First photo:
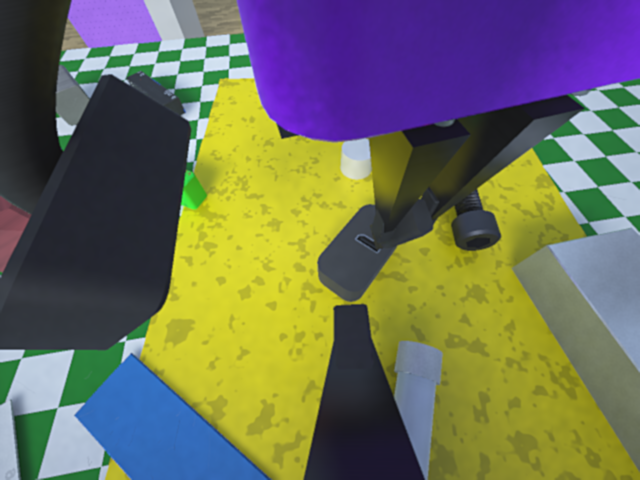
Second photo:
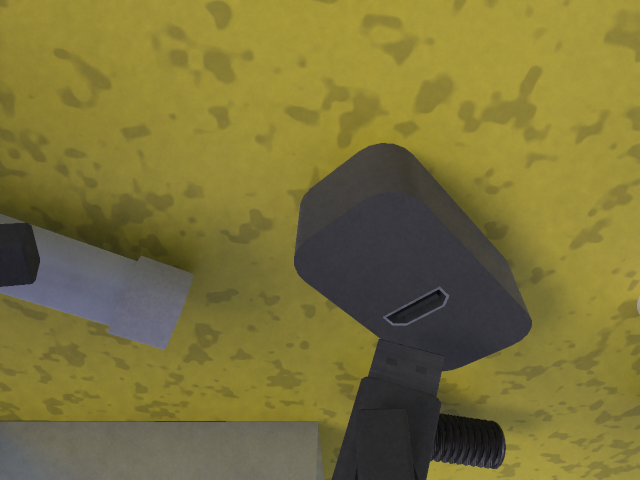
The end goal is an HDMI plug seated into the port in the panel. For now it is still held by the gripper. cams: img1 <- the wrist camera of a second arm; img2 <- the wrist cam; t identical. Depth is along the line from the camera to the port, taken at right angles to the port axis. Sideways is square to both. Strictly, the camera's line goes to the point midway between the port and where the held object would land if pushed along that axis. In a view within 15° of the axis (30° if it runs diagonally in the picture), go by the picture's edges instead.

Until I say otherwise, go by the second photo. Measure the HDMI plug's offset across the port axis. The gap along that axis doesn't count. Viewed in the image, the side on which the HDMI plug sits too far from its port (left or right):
Left
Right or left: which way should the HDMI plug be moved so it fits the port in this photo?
right
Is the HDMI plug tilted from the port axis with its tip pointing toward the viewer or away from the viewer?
Toward
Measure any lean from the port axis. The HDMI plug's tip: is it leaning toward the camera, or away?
toward
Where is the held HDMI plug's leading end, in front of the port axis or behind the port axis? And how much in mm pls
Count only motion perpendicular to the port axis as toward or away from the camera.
1 mm behind
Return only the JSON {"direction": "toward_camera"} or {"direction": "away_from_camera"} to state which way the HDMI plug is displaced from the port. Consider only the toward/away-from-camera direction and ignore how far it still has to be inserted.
{"direction": "away_from_camera"}
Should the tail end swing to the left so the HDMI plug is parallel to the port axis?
No
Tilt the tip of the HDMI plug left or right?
Left
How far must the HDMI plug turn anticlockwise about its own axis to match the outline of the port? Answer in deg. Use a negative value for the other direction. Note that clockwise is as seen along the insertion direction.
36
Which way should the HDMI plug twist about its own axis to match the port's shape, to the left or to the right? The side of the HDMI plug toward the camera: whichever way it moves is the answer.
Left
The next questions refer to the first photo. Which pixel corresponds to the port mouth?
(368, 242)
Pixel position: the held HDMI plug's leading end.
(376, 237)
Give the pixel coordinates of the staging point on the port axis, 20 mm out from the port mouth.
(374, 223)
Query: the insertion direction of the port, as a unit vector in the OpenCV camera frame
[0.02, 0.50, 0.87]
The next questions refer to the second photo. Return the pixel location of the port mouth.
(417, 309)
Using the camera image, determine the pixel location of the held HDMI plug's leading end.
(411, 350)
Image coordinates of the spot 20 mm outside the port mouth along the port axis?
(431, 388)
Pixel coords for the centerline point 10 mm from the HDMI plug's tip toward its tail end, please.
(399, 396)
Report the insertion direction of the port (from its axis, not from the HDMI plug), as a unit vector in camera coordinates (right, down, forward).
[0.02, -0.65, 0.76]
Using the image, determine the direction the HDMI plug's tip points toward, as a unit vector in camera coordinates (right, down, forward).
[0.32, -0.81, 0.49]
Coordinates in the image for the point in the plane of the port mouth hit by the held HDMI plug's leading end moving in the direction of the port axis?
(406, 314)
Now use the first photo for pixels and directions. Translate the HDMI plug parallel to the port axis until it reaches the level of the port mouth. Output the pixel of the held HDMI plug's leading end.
(373, 245)
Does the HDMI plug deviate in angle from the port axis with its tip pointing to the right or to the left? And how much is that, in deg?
24° left
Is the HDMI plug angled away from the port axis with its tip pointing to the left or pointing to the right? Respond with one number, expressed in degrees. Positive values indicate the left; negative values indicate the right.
24
